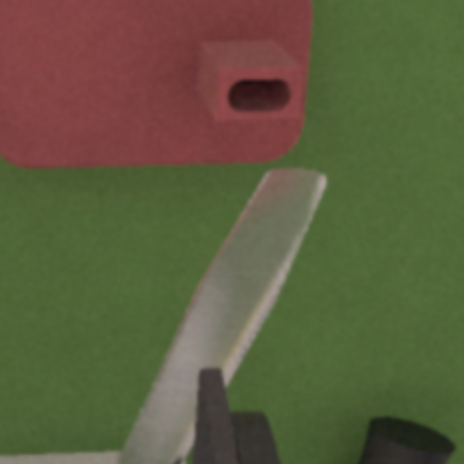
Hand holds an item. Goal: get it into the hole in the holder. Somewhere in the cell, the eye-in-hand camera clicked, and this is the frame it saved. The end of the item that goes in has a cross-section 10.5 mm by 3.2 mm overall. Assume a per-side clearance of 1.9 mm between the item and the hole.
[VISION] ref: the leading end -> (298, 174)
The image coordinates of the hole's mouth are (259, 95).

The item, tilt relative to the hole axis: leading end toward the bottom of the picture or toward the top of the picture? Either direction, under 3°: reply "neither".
neither

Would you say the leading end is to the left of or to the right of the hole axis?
left

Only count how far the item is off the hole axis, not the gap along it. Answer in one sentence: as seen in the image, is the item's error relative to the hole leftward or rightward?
Its error is leftward.

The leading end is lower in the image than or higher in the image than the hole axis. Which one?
lower
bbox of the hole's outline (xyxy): [227, 78, 291, 112]
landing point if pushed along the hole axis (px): (245, 101)
